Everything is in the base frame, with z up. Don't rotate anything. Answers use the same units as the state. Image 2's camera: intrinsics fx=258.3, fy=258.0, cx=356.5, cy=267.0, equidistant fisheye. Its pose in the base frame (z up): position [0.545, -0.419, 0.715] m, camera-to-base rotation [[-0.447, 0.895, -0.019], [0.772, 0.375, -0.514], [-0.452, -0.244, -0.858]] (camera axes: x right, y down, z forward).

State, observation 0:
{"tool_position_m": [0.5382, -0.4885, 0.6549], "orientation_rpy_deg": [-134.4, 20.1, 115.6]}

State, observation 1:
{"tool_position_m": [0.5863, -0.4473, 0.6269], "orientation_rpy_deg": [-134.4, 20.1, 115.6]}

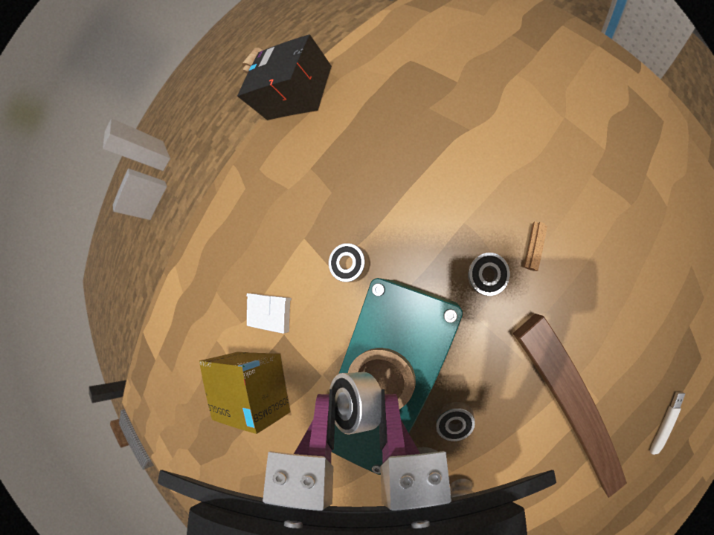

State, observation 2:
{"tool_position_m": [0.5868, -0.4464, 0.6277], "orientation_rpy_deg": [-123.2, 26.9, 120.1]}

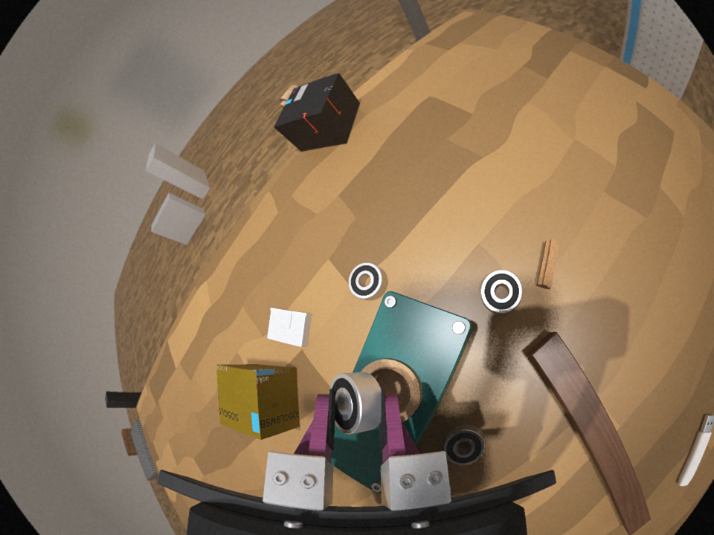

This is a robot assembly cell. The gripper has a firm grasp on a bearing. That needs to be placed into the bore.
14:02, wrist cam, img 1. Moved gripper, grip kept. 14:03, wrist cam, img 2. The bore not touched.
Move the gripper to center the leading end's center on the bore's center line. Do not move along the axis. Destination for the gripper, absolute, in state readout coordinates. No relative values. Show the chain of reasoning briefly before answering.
Now at [0.5868, -0.4464, 0.6277]
Move by [0.0031, -0.0005, 0.0000]
x: 0.5868 + 0.0031 = 0.5899
y: -0.4464 - 0.0005 = -0.4469
z: 0.6277 + 0.0000 = 0.6277
So: [0.5899, -0.4469, 0.6277]

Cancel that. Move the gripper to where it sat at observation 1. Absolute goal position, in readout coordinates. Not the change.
[0.5863, -0.4473, 0.6269]

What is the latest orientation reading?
[-123.2, 26.9, 120.1]
